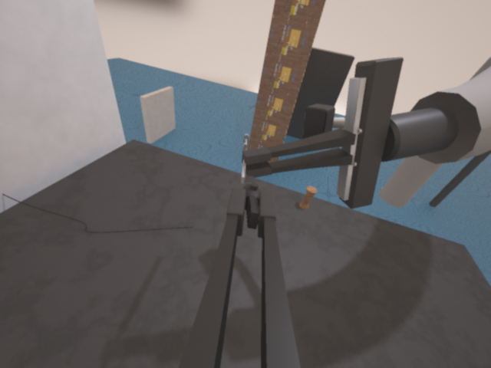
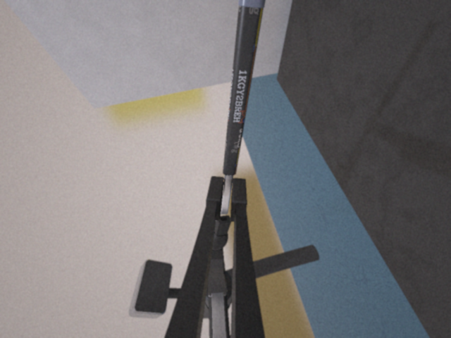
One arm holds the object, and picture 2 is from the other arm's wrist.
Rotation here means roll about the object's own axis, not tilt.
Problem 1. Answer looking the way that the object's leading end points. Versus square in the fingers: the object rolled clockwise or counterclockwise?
Clockwise

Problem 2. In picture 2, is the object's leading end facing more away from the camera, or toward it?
Toward

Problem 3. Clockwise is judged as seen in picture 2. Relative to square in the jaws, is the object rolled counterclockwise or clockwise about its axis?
Counterclockwise
